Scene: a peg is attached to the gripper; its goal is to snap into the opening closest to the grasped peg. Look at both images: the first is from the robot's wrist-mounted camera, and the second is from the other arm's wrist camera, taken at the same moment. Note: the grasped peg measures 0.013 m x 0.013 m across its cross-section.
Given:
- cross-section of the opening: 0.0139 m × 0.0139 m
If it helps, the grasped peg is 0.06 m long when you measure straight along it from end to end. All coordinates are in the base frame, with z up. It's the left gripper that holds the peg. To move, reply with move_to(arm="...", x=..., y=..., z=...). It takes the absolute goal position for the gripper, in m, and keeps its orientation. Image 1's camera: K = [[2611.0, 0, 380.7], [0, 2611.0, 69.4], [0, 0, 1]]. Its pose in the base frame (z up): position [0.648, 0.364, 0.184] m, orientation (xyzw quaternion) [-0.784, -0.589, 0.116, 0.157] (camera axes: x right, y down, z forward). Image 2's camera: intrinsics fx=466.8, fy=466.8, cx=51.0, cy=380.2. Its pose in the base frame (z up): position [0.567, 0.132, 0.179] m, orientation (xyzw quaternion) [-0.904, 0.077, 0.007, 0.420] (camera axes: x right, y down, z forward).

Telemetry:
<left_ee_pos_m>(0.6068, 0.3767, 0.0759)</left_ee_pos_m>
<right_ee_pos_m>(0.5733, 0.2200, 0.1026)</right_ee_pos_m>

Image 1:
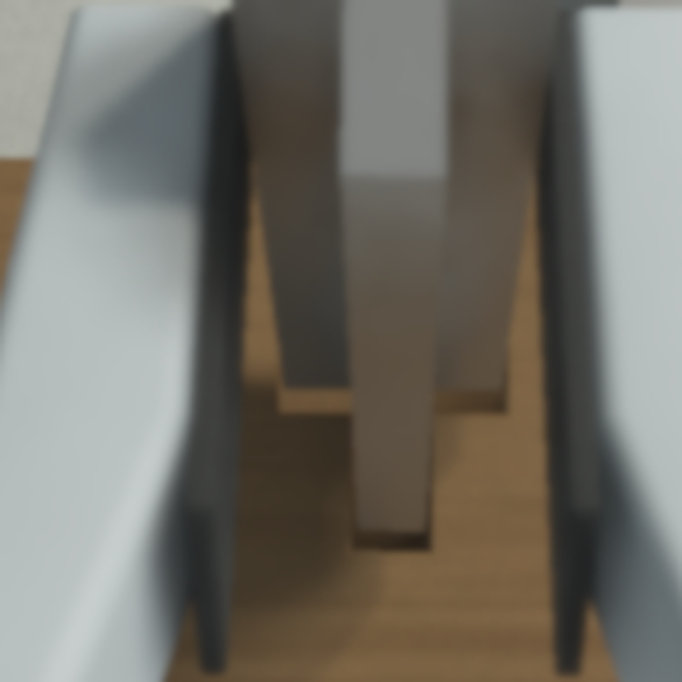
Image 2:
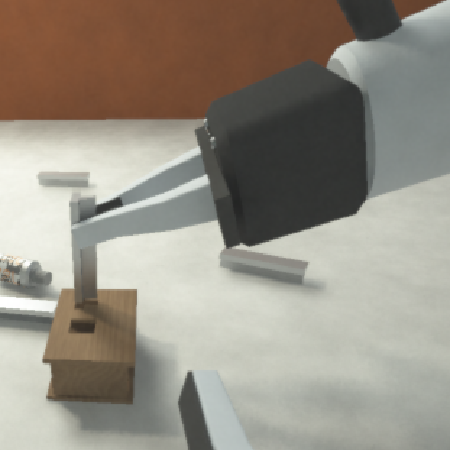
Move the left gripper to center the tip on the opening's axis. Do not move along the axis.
move_to(arm="left", x=0.6068, y=0.3767, z=0.0759)
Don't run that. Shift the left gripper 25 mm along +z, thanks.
move_to(arm="left", x=0.6068, y=0.3767, z=0.1009)
